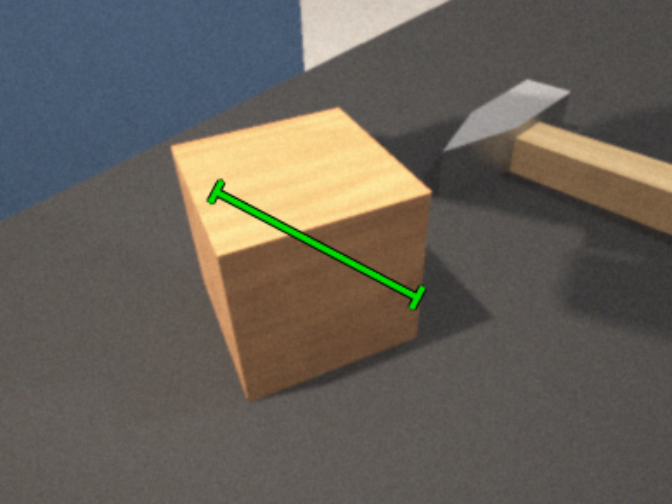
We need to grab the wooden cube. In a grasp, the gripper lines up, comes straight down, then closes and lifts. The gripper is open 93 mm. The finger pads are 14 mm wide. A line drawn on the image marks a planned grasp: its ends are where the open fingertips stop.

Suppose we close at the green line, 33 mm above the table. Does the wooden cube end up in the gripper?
Yes
